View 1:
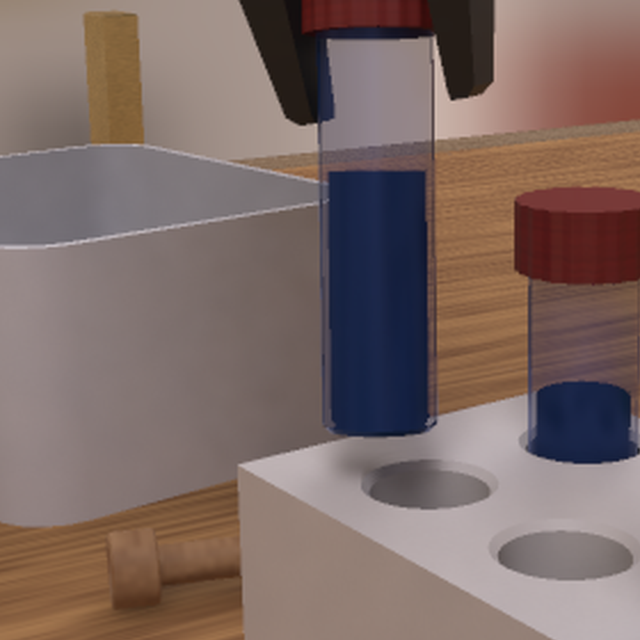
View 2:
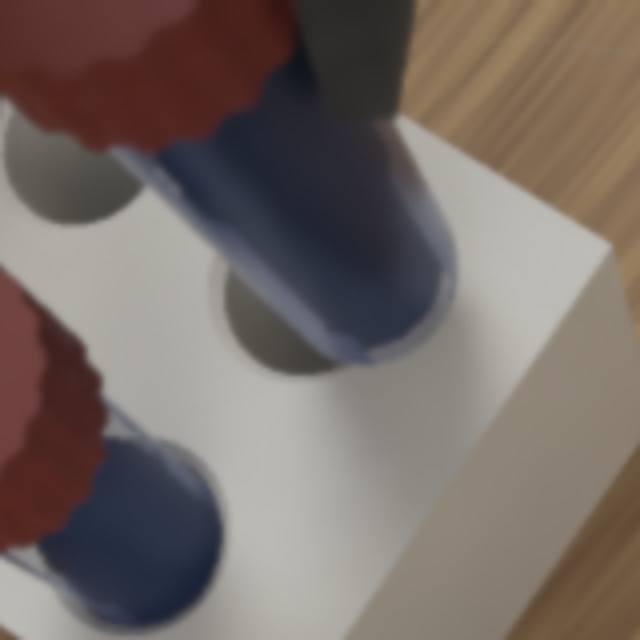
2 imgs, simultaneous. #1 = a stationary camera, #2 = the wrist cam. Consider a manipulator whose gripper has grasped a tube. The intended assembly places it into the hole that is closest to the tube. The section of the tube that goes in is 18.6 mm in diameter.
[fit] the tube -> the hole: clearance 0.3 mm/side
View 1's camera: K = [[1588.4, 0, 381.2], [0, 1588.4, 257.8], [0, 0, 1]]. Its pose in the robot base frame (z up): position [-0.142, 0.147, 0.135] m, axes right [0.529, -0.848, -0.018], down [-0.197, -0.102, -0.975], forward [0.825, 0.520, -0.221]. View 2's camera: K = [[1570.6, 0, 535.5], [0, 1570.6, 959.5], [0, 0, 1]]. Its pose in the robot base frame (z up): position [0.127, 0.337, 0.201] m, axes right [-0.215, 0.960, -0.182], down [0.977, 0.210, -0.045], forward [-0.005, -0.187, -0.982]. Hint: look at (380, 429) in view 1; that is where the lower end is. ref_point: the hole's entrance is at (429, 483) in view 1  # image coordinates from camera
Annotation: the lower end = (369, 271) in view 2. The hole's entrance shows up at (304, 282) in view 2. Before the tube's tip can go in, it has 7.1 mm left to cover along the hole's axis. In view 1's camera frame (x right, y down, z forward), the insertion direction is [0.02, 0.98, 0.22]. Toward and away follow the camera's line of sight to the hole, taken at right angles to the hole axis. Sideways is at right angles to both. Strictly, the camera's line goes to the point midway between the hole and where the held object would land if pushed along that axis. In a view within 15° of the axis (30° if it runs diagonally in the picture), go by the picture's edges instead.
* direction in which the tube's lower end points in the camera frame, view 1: [0.01, 1.00, 0.04]

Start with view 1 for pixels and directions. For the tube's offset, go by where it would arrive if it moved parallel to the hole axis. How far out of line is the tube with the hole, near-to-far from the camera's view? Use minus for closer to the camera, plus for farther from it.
+6 mm

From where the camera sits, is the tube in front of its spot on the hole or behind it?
behind
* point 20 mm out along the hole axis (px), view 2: (234, 181)
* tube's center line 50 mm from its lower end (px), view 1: (376, 116)
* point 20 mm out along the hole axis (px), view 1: (428, 361)

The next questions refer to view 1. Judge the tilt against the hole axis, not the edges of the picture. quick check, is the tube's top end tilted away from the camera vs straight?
yes

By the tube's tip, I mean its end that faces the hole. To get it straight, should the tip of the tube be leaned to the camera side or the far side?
Lean it 10° to the far side.
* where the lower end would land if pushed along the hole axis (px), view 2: (388, 304)

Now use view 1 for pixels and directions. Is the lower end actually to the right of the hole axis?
no
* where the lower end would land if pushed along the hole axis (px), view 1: (381, 470)
